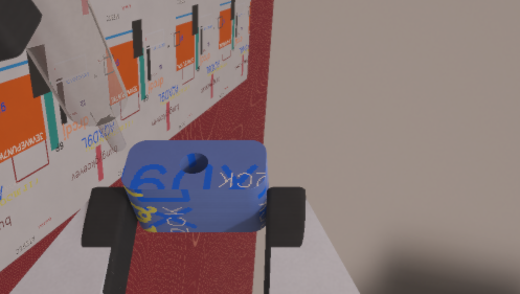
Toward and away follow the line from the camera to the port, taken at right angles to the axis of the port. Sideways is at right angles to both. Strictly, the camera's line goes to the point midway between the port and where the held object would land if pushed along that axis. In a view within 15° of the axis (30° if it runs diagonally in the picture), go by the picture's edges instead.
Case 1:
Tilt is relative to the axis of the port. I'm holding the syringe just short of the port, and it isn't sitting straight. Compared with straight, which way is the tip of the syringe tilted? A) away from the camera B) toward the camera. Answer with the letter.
A
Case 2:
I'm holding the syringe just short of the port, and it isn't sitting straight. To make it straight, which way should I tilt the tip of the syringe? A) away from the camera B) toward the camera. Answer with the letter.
B
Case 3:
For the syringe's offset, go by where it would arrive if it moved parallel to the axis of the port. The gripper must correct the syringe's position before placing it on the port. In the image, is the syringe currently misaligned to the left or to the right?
To the left
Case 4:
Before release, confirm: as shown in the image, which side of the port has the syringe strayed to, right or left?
Left
